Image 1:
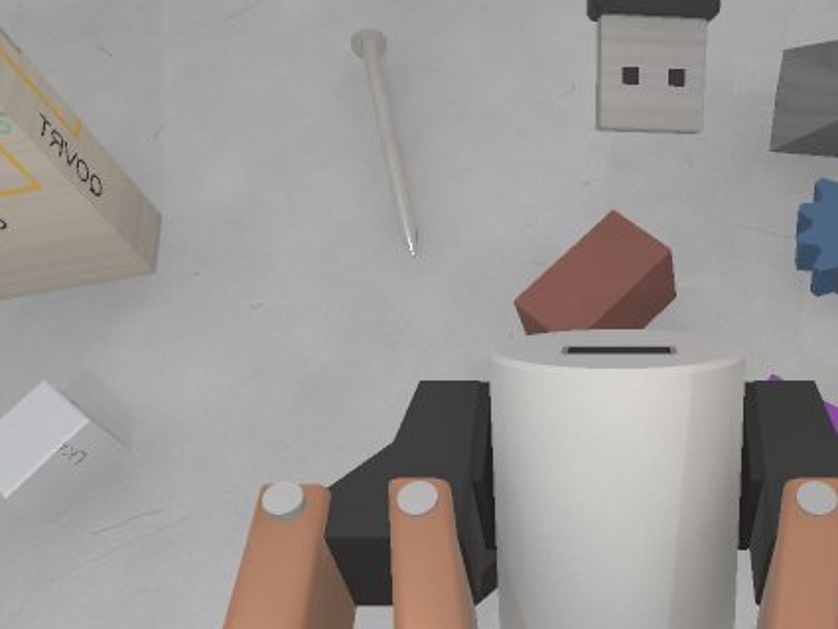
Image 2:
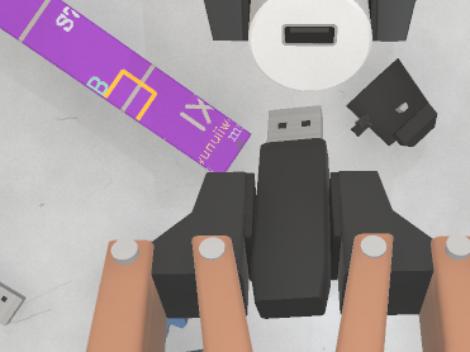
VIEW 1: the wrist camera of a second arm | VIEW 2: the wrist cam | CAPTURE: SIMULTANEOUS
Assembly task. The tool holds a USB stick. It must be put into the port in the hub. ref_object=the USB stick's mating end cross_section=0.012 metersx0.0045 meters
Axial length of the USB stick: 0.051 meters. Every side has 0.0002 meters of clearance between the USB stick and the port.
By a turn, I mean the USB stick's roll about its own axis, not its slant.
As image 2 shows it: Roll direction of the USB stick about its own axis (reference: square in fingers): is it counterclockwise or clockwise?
counterclockwise
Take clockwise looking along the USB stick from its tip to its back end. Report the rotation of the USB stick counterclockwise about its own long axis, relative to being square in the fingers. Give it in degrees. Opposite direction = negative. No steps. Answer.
-9
